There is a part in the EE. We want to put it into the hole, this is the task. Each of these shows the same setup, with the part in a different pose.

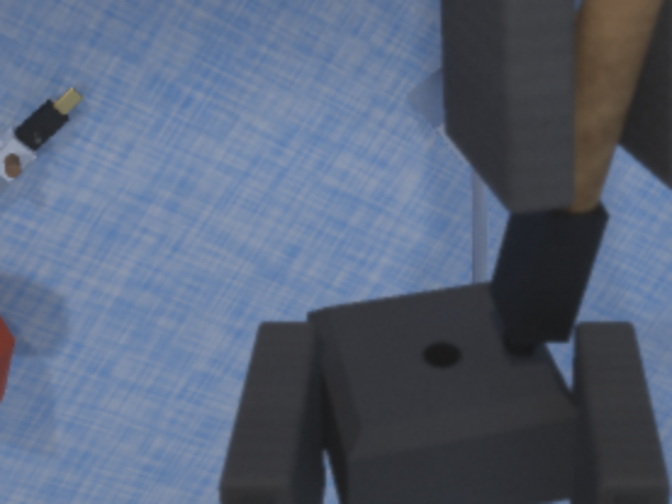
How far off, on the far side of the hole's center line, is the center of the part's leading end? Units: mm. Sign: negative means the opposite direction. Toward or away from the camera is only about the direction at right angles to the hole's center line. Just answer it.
-0.8
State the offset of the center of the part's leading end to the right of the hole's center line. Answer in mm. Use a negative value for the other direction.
9.7
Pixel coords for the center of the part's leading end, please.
x=519, y=344
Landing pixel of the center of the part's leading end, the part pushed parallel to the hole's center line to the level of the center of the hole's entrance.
x=518, y=362

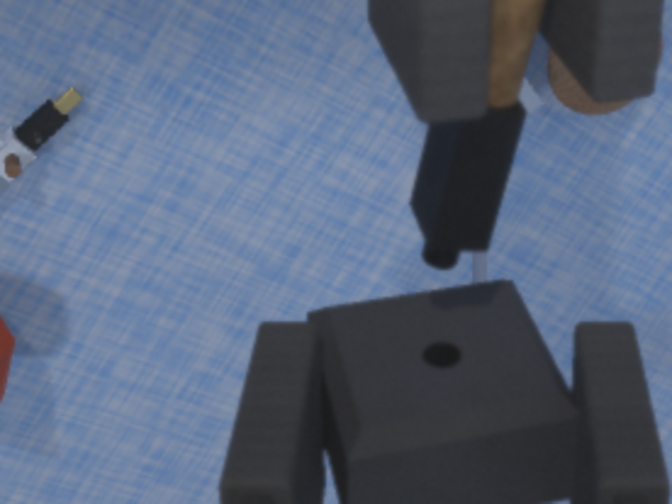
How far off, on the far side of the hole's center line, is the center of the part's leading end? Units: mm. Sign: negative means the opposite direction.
1.9
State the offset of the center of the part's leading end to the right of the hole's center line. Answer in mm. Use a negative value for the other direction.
-0.5
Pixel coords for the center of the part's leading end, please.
x=439, y=259
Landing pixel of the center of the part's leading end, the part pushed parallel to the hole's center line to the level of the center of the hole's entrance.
x=437, y=345
